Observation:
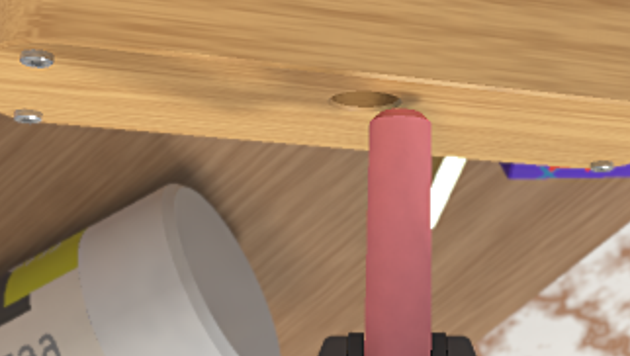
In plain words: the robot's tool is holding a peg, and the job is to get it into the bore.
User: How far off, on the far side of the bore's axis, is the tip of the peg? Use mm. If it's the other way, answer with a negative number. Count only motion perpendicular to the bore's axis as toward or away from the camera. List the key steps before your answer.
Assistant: Tip at x=400, y=113, bore at x=364, y=102
Gap along the axis ≈ 2.1 mm
Pushed straight in, it lands at x=400, y=99
Its miss has a component of 2.6 px nearer to the camera
Scale that way ≈ 1.99 px/mm
Offset = 2.6 / 1.99 = 1.3 mm
So: -1.3
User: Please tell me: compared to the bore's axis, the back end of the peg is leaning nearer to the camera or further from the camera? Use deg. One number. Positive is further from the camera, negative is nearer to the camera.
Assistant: 1
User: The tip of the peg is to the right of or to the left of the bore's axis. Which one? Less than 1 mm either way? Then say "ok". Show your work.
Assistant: Tip at x=400, y=113, bore at x=364, y=102
Gap along the axis ≈ 2.1 mm
Pushed straight in, it lands at x=400, y=99
Its miss has a component of 35.9 px to the right
Scale that way ≈ 7.07 px/mm
Offset = 35.9 / 7.07 = 5.1 mm
So: Right
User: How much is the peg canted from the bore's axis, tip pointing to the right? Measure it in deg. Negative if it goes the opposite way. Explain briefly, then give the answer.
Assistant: Tip at x=400, y=113
30 mm back along its center line: x=397, y=337
If it were straight, that would be at x=400, y=337
The difference has a component of 2.9 px to the left
At about 7.68 px/mm, that's 2.9 / 7.68 = 0.4 mm
Its back end leans asin(0.4 / 30) = 1° that way, so its tip points to the right
So: 1
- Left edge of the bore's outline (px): x=331, y=101
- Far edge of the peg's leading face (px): x=400, y=119
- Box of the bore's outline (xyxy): [331, 92, 397, 111]
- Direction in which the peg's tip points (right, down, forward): [0.01, -0.94, 0.35]
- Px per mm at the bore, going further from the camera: 2.0
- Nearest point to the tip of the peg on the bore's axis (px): x=364, y=116
